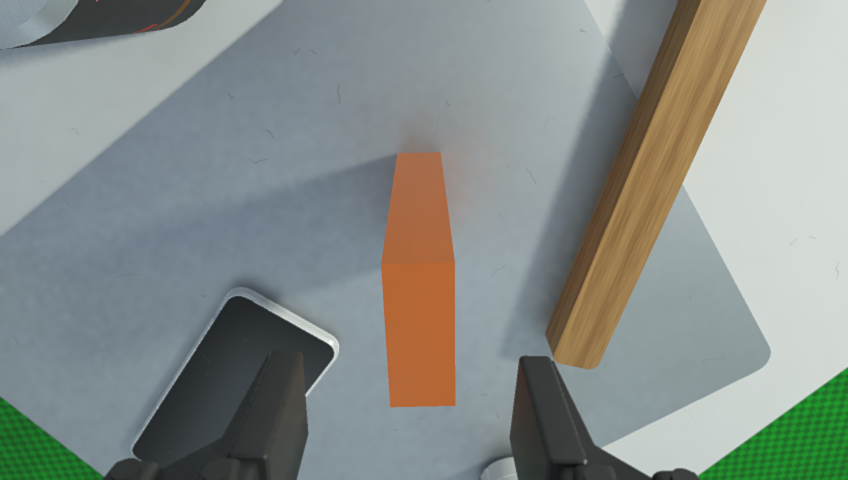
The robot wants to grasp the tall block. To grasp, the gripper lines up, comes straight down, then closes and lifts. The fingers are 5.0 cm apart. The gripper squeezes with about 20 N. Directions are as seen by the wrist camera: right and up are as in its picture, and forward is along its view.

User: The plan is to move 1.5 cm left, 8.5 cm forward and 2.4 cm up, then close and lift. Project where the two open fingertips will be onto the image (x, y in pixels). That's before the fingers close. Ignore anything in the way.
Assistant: [315, 273] and [440, 276]

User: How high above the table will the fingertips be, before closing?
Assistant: 8.1 cm

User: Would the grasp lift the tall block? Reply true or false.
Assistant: false
